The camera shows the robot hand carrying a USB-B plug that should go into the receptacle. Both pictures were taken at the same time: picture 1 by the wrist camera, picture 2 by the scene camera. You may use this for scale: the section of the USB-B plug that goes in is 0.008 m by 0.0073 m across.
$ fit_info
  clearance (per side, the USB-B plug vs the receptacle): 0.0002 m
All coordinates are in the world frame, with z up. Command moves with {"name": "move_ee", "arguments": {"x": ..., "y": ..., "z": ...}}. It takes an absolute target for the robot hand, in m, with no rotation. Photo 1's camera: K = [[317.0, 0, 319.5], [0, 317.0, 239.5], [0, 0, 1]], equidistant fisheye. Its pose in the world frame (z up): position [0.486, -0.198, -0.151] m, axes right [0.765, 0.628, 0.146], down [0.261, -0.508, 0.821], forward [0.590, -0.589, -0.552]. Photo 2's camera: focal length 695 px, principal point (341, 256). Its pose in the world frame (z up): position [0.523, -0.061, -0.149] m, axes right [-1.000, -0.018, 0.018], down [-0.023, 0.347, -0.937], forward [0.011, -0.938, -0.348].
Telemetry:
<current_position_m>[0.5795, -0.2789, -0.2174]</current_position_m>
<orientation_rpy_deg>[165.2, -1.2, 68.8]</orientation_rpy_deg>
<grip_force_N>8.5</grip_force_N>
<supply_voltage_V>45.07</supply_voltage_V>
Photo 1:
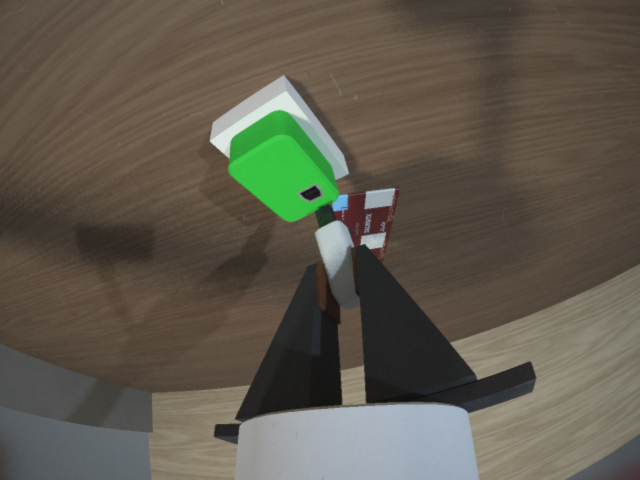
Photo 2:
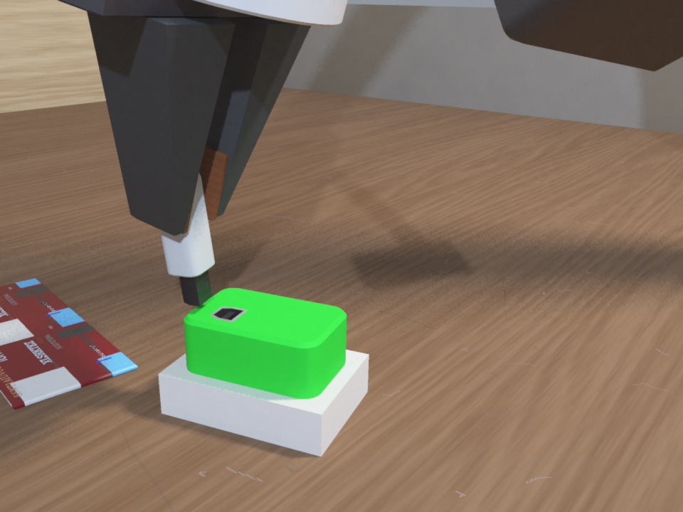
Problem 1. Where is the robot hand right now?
[0.5795, -0.2789, -0.2174]
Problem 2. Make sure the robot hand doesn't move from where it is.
{"name": "move_ee", "arguments": {"x": 0.5795, "y": -0.2789, "z": -0.2174}}
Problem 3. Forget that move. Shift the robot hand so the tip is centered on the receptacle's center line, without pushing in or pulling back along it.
{"name": "move_ee", "arguments": {"x": 0.5684, "y": -0.2749, "z": -0.2174}}
